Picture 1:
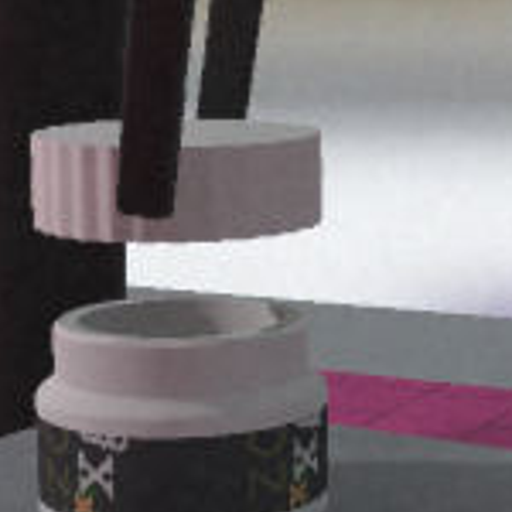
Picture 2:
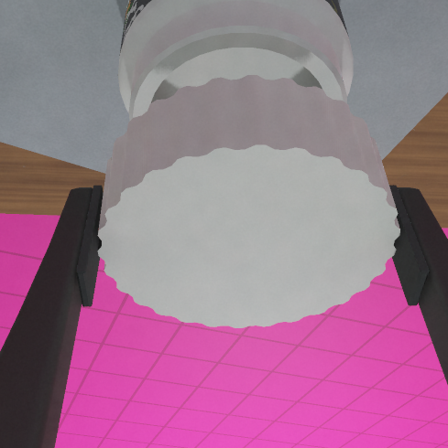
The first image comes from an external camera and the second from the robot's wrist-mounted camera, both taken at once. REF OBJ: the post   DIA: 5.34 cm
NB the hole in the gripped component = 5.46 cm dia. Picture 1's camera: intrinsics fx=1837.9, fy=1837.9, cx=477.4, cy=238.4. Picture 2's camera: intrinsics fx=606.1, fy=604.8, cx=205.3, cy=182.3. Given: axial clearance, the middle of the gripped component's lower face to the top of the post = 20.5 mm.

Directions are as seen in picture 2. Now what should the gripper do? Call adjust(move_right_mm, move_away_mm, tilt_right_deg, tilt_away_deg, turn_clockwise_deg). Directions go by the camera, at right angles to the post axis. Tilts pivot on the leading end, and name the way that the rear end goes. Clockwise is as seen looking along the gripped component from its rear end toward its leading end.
adjust(0.0, -0.1, -1, 0, 0)
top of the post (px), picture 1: [181, 317]
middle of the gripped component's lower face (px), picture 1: [179, 221]
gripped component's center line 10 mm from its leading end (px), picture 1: [178, 174]
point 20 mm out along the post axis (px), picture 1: [180, 223]
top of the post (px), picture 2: [238, 122]
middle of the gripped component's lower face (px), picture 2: [242, 184]
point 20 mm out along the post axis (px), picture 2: [242, 182]
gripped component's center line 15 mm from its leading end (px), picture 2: [246, 237]
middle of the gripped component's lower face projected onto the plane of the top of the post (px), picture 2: [237, 122]
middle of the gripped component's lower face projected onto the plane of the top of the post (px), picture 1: [181, 317]
